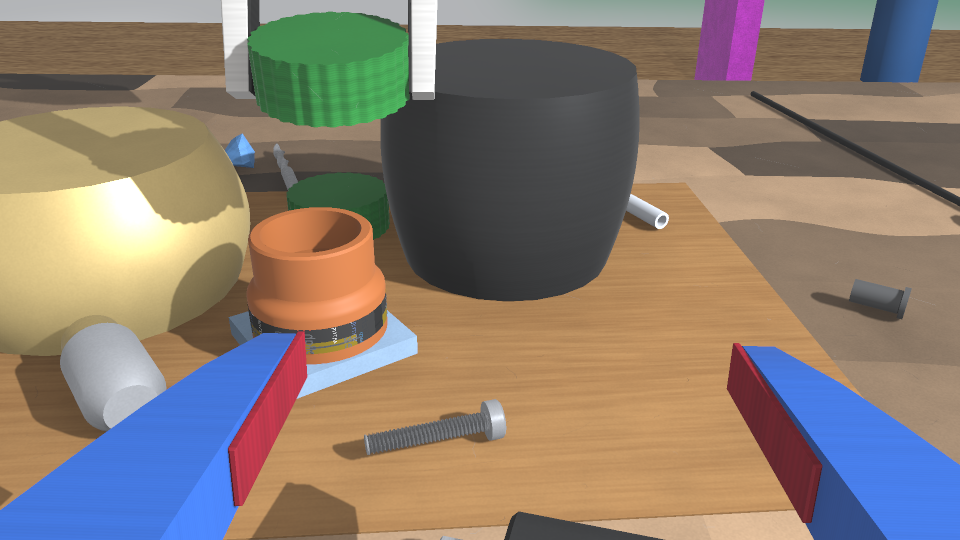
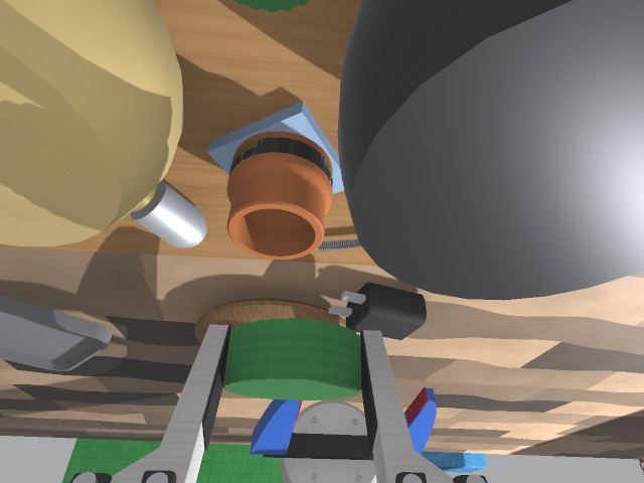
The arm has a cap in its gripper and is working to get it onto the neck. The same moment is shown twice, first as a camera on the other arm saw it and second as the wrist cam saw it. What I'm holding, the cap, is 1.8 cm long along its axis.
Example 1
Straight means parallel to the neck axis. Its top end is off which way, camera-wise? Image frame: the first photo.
Toward the camera.

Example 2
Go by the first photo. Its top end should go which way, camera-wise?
Away from the camera.

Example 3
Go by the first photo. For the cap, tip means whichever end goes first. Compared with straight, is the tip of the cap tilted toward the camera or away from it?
The tip is tilted 7° away from the camera.

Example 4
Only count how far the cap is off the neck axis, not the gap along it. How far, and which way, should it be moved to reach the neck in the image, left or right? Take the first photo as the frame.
11.0 mm left

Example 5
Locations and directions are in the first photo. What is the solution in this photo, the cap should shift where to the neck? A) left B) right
A
